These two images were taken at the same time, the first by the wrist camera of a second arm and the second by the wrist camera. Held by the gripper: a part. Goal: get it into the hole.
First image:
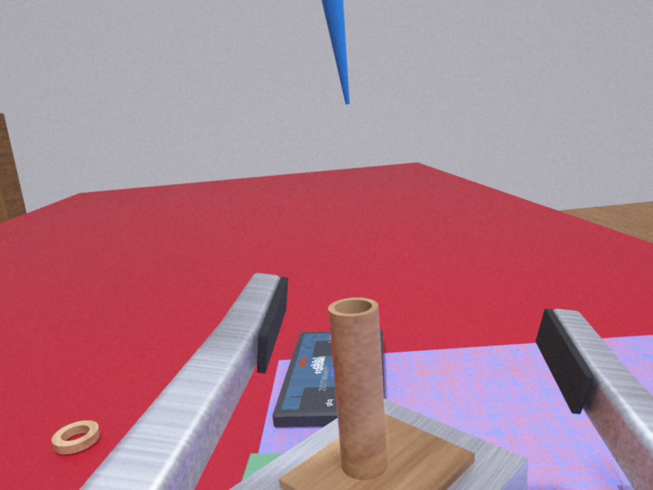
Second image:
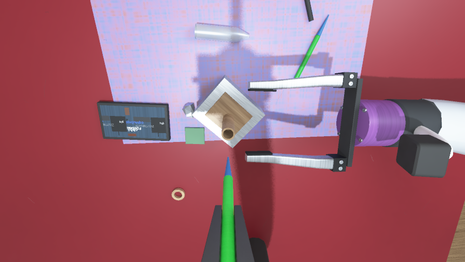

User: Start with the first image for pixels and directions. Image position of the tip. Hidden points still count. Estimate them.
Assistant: (347, 104)

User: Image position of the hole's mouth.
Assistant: (353, 306)

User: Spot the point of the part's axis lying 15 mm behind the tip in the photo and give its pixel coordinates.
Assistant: (339, 50)

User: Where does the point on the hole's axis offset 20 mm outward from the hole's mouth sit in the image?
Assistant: (348, 246)

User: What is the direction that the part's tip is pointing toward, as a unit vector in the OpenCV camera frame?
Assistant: [0.16, 0.96, 0.24]

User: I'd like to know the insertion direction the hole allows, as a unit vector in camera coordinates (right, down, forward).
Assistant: [0.08, 0.96, 0.25]

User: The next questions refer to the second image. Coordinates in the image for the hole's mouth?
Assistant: (228, 134)

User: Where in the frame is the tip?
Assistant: (228, 157)

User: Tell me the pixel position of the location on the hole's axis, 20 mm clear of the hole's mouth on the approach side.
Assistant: (228, 140)

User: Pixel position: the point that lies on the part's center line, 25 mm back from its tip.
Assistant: (228, 174)

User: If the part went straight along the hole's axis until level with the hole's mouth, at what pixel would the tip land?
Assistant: (228, 131)

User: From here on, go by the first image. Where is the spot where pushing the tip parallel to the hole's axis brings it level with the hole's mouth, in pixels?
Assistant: (361, 306)

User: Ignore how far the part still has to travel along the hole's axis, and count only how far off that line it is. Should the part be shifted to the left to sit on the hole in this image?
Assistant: Yes

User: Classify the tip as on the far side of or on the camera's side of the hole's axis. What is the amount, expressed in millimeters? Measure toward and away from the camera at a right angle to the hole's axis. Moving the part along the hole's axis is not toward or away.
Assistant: 0.1 mm to the camera's side
